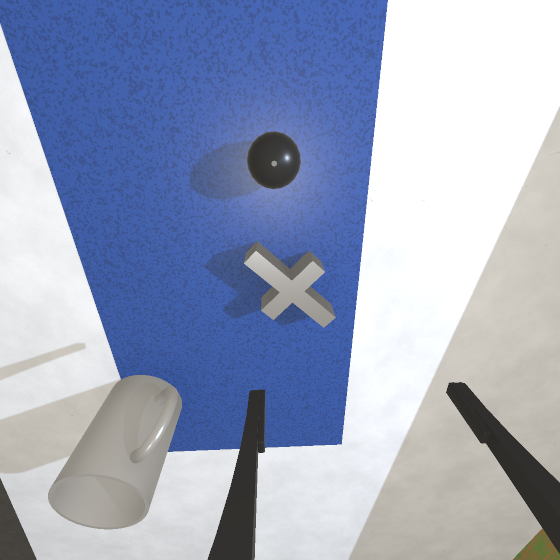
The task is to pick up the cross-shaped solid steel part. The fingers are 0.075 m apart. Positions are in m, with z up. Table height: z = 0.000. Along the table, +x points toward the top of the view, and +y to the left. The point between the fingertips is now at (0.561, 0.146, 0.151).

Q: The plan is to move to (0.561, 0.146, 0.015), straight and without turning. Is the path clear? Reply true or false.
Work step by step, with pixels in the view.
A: Path of the gripper's tip: (356, 390) to (313, 262)
Height above the table: 0.151 m to 0.015 m
After 0.129 m, a finger hits the cross-shaped solid steel part at (265, 271).
Answer: false

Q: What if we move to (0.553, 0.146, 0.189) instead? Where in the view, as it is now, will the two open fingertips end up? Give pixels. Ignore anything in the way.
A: (264, 507) and (505, 496)

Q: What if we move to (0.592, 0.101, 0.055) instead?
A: (334, 242) and (447, 239)

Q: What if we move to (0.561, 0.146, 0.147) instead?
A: (265, 386) and (441, 379)

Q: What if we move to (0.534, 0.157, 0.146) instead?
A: (243, 428) and (404, 421)

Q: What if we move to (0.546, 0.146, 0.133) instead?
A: (266, 387) and (419, 381)
